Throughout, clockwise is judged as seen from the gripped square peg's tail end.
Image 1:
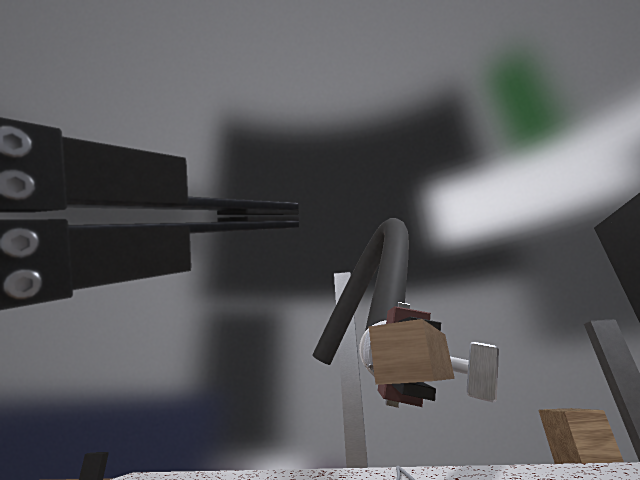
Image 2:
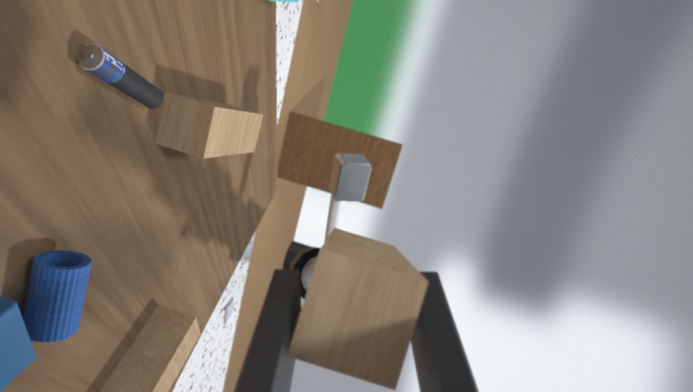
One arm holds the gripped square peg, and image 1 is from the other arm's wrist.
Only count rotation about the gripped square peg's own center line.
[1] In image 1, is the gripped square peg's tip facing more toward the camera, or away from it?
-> toward
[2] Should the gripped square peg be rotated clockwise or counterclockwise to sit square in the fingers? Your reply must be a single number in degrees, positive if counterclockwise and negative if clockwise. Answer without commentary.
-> 16
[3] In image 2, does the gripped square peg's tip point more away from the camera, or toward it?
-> away
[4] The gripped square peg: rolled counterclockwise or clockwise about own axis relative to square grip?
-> clockwise
